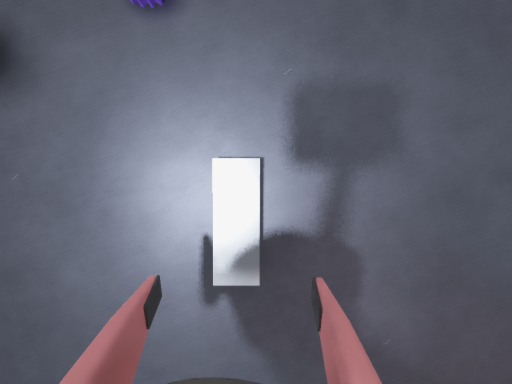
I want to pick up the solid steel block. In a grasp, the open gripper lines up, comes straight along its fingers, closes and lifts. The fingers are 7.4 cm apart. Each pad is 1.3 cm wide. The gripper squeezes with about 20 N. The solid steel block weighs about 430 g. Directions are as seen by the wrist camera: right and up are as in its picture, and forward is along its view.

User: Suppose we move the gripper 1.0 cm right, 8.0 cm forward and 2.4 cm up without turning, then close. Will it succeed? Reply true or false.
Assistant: true

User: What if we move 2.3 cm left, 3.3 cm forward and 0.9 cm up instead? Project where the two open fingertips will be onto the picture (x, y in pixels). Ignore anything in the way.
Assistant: (137, 254) and (263, 256)

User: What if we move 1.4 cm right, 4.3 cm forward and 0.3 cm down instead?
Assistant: (203, 271) and (323, 272)

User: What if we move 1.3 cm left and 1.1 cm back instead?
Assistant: (125, 292) and (286, 294)

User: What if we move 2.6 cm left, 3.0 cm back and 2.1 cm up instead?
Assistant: (75, 255) and (258, 257)

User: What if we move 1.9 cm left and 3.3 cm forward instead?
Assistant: (143, 270) and (269, 271)

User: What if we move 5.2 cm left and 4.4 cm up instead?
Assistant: (55, 196) and (205, 198)

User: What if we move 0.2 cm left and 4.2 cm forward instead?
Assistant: (177, 267) and (297, 268)

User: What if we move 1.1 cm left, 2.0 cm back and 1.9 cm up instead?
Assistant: (122, 254) and (292, 257)
